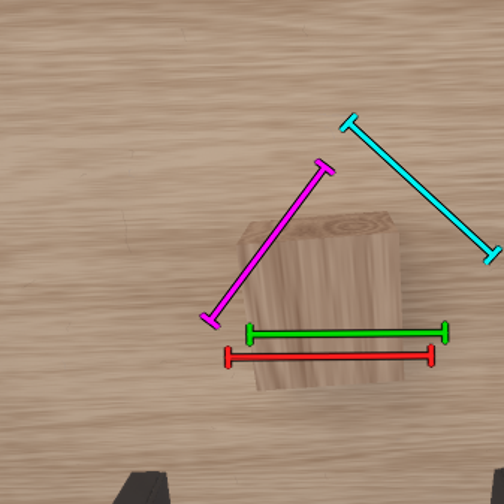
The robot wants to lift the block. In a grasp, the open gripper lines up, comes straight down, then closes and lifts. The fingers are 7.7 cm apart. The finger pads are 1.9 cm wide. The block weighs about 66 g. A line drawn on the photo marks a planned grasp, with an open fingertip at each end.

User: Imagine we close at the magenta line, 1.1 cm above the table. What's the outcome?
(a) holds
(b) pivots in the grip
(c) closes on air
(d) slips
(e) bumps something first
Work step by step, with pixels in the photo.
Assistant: Open fingertips: (210, 320) and (324, 167)
Way in: clear.
The fingers overlap it by 2.5 cm from their tips.
They meet a corner or a slope.
That's too steep for friction to hold.
Answer: d
